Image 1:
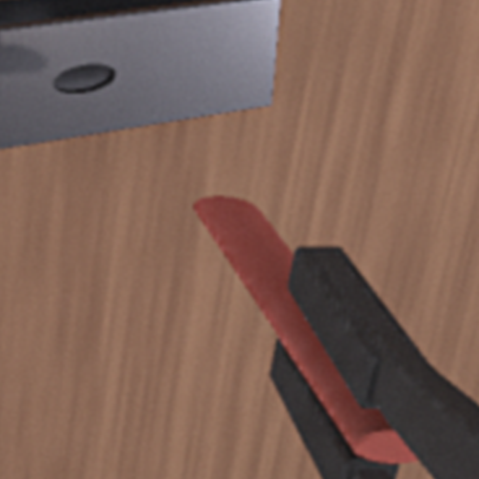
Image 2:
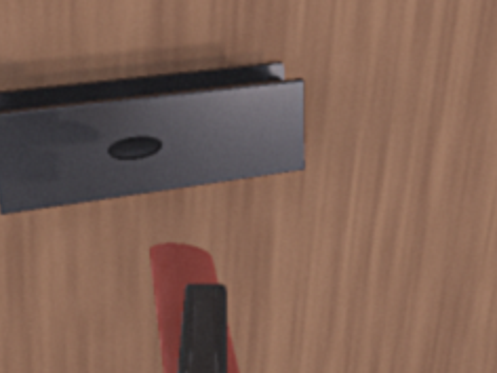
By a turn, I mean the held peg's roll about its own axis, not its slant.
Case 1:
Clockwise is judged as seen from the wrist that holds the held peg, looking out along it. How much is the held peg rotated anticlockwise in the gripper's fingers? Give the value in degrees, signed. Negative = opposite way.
-15
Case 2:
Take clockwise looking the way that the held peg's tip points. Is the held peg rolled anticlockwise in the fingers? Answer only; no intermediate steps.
No
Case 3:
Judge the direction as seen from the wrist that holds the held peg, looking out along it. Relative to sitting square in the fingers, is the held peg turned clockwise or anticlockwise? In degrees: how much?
15 degrees clockwise
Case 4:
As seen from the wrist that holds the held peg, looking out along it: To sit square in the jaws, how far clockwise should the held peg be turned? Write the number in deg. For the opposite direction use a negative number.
-15
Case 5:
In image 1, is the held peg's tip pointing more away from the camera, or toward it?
Away
